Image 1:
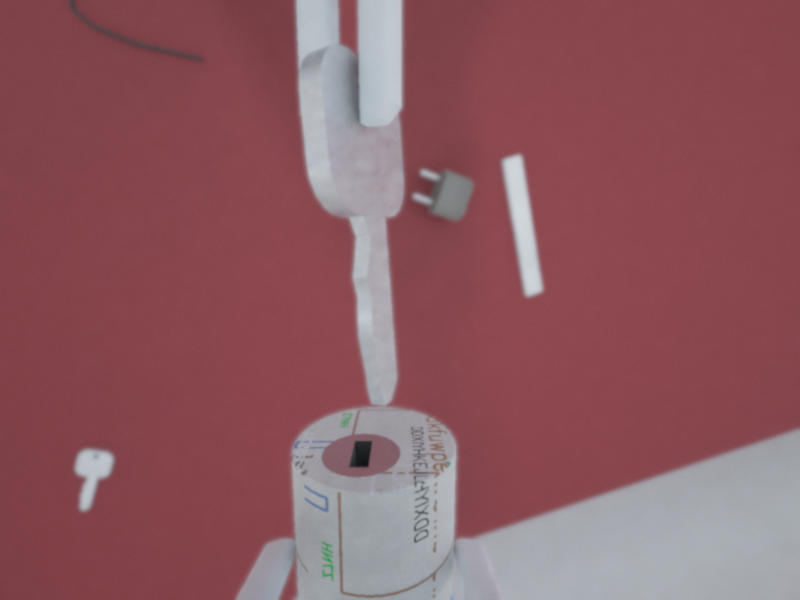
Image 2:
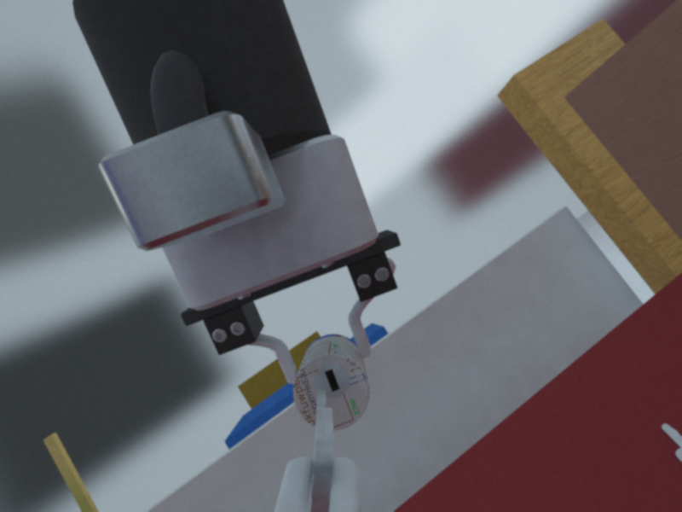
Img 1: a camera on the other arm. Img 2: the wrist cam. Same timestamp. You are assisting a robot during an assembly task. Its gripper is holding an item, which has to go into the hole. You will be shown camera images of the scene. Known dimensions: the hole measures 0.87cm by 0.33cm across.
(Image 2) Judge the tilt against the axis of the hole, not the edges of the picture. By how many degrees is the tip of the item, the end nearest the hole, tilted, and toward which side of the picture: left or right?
4° to the left
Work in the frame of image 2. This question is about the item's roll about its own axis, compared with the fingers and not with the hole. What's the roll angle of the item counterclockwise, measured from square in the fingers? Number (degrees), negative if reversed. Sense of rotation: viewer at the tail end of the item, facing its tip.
-5
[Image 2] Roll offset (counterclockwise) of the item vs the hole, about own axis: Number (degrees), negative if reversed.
-26
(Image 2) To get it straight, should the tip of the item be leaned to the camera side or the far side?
Lean it 2° to the camera side.
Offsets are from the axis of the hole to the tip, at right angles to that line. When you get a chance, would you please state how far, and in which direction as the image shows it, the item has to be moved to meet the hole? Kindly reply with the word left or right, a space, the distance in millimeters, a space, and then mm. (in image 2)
right 3.5 mm
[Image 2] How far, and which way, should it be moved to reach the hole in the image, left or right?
3.5 mm right
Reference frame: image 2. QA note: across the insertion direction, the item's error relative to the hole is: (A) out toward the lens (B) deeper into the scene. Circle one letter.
B
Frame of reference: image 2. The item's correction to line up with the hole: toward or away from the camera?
Toward
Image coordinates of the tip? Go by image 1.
(381, 402)
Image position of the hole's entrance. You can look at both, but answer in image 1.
(361, 453)
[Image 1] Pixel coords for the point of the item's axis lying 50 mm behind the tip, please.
(356, 94)
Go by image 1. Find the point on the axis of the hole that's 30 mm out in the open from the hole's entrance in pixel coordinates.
(358, 286)
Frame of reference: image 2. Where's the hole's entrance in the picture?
(332, 380)
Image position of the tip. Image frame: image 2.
(321, 393)
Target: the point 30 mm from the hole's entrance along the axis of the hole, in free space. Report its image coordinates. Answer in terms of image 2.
(328, 419)
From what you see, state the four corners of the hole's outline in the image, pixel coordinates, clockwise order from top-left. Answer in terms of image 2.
(324, 371), (332, 368), (339, 389), (332, 392)
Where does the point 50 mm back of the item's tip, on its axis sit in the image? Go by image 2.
(320, 490)
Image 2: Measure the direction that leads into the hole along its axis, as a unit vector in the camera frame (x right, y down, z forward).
[0.01, -0.01, 1.00]
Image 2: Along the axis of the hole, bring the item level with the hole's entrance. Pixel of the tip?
(323, 382)
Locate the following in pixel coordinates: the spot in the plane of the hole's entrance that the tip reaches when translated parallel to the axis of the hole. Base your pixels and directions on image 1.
(381, 455)
